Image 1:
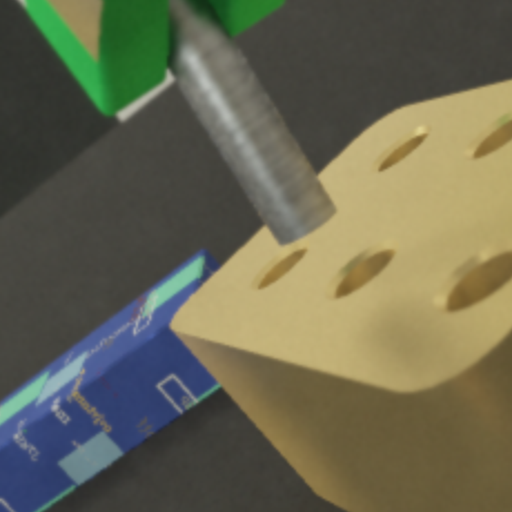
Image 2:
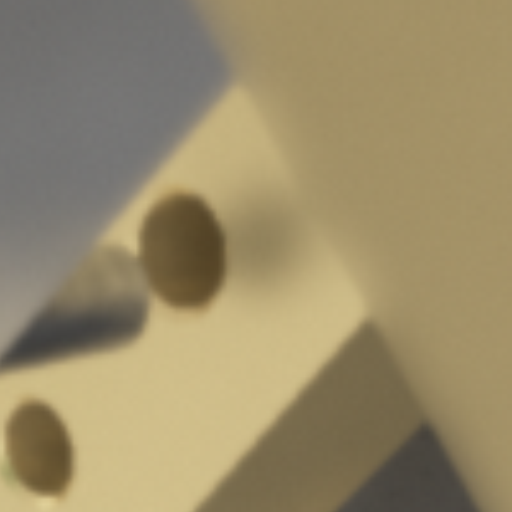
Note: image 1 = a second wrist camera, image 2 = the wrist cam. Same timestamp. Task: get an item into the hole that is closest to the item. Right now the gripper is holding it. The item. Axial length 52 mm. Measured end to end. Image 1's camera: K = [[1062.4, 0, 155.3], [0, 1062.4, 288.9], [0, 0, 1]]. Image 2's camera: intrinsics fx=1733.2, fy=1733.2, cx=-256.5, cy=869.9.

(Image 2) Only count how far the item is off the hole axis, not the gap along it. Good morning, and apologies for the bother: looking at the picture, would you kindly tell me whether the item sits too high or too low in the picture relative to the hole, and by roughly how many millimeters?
Too low, by 1.4 mm

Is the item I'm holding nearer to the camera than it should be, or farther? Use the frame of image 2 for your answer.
It's nearer than it should be.

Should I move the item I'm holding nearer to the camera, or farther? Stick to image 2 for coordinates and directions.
I should move it farther.

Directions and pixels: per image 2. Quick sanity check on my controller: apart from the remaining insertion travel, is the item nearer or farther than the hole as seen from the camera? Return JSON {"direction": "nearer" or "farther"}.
{"direction": "nearer"}

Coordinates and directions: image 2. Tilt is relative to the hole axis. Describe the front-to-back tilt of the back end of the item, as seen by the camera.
Leaning away from the camera

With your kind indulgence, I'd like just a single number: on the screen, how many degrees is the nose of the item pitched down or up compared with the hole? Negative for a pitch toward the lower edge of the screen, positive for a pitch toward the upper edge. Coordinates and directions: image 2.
-6.4°
